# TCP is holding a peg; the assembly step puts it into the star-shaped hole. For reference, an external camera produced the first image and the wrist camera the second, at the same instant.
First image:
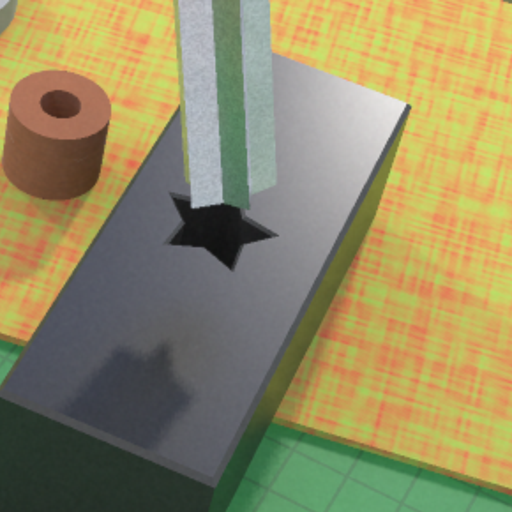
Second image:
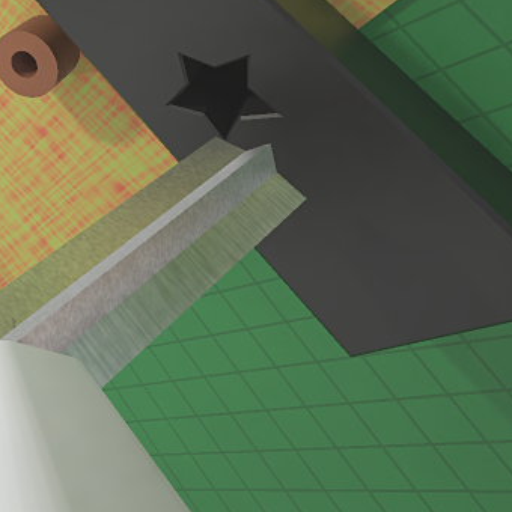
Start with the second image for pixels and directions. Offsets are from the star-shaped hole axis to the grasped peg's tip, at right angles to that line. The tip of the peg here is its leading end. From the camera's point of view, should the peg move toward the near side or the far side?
Toward the near side.

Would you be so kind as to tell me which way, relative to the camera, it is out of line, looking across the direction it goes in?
Away from the camera

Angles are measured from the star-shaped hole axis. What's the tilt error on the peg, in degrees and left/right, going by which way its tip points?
18° right

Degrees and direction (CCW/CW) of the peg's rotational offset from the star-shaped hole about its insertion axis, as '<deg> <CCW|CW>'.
10 CCW

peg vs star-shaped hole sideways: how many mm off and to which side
10.9 mm, right

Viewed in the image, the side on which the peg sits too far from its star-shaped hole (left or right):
Right

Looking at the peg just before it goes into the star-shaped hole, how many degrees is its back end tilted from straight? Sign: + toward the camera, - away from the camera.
-10°
